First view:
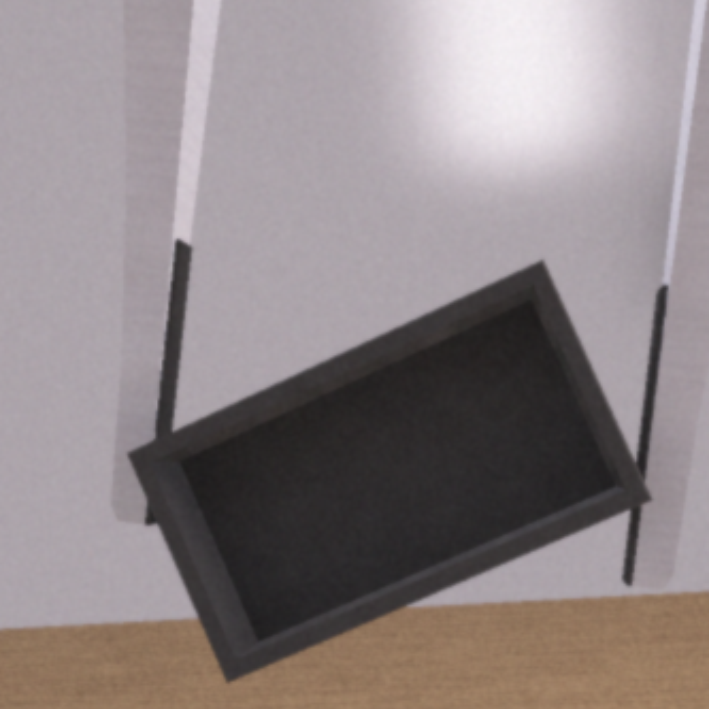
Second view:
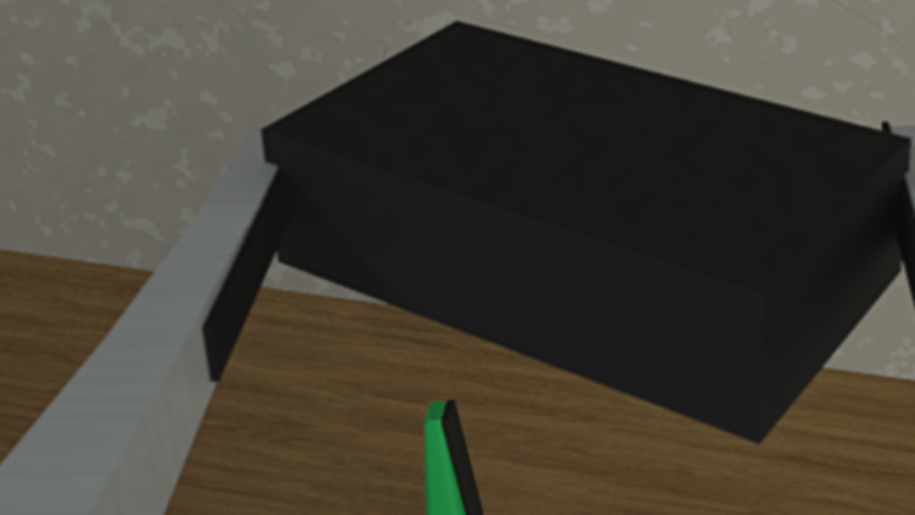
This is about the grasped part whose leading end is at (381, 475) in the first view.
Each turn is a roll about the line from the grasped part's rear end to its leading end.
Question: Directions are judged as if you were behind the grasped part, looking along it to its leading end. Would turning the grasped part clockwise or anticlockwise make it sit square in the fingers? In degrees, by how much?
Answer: 30.7 deg anticlockwise

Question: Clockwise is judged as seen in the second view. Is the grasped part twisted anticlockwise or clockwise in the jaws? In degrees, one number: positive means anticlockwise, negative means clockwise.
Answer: -30.7

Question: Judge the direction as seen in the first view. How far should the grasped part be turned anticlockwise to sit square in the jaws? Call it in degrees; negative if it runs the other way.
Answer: -30.7

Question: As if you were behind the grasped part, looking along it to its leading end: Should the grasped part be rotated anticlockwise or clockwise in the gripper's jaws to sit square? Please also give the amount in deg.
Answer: 30.7 deg anticlockwise

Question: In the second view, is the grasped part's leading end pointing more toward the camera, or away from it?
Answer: Away
